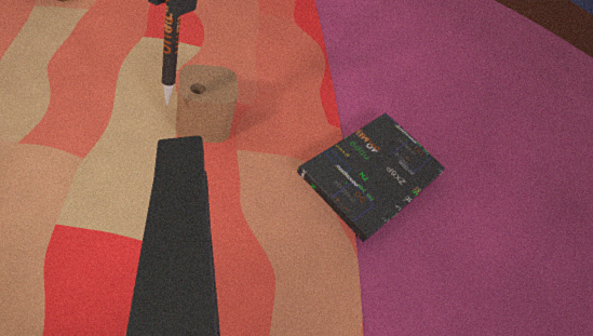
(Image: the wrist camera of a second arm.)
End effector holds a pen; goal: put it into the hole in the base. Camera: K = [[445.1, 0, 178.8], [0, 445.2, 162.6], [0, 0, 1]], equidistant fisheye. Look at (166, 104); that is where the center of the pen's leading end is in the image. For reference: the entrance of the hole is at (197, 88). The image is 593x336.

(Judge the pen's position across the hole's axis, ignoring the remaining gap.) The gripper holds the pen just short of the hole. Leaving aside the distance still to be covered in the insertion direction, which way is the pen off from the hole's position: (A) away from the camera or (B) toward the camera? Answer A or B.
B

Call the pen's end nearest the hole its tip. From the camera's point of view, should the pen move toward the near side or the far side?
Toward the far side.

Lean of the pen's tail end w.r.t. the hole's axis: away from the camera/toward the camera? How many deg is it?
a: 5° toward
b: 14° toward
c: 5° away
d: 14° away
c

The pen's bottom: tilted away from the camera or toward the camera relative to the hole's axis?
toward

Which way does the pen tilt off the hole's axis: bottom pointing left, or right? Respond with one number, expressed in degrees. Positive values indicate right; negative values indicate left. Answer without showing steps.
0

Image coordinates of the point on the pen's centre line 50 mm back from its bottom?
(171, 37)

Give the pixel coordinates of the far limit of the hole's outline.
(198, 83)

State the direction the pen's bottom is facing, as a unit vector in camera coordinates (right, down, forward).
[-0.07, 0.68, 0.73]

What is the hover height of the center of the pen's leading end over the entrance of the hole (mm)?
4.0 mm

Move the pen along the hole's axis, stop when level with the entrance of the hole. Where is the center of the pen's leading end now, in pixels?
(166, 109)

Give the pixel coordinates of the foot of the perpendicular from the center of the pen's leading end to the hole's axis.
(198, 84)
